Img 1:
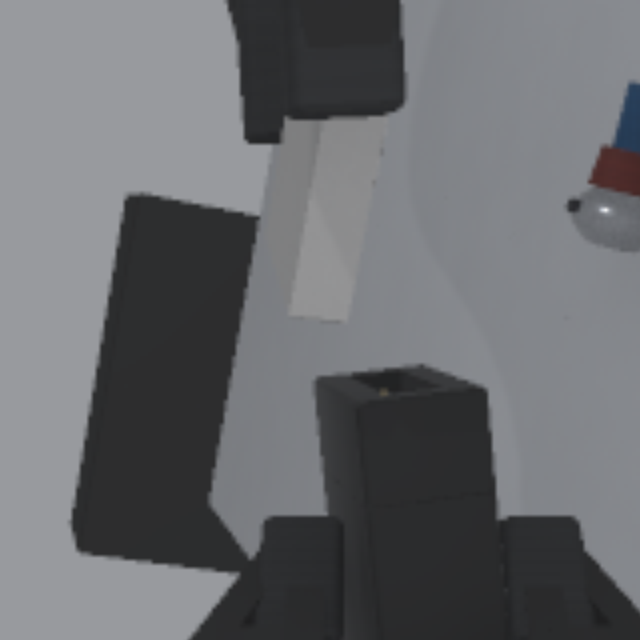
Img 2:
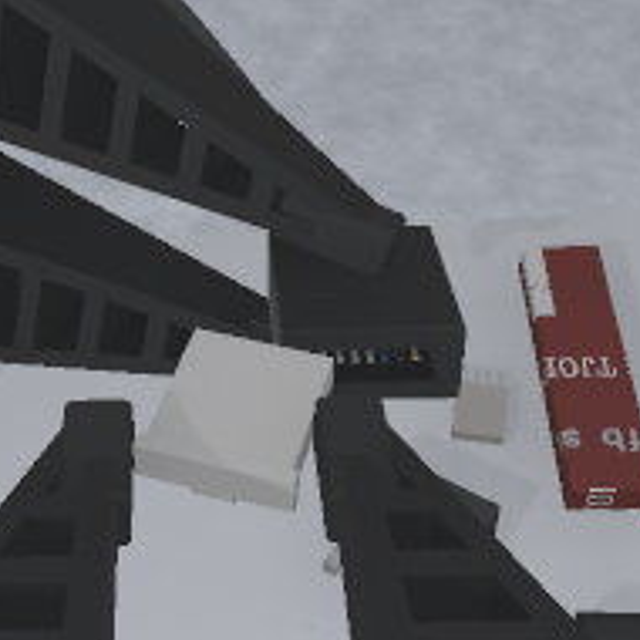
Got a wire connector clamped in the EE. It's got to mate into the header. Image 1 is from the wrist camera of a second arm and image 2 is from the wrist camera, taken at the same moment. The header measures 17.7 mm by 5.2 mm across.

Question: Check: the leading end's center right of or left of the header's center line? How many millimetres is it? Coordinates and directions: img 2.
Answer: left, 13 mm

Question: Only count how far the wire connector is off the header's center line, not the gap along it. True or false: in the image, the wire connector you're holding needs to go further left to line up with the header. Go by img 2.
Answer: False

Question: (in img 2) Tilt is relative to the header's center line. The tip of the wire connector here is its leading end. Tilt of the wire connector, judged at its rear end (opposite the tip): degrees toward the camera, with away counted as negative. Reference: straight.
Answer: -9°

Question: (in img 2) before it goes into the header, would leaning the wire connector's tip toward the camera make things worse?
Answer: yes

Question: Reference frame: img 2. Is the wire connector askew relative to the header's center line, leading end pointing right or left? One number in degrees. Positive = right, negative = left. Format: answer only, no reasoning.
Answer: 22

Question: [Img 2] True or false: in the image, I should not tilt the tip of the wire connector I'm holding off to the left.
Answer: False

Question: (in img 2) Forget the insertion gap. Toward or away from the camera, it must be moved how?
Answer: Away from the camera

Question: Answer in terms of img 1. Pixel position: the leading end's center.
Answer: (303, 280)

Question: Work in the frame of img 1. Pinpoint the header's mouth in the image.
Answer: (393, 381)

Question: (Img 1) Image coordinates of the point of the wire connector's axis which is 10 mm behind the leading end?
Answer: (325, 160)

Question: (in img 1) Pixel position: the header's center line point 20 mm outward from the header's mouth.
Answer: (372, 160)

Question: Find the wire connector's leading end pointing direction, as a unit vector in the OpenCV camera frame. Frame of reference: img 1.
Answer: [-0.18, 0.88, 0.43]

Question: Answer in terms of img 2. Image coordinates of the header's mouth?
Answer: (372, 366)

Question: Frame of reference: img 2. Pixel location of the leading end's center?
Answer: (264, 354)

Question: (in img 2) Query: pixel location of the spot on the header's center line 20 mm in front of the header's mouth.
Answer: (394, 462)

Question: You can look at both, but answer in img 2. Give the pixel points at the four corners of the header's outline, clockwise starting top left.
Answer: (305, 351), (441, 348), (437, 380), (304, 384)

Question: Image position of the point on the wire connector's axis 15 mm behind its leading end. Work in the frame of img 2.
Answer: (225, 447)

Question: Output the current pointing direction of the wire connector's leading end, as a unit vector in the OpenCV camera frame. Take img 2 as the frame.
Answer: [0.32, -0.68, 0.66]

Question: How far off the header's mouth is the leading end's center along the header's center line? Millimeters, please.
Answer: 11 mm

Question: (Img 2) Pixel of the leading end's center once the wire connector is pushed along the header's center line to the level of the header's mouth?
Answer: (259, 307)

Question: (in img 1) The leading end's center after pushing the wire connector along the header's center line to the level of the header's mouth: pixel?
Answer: (317, 412)
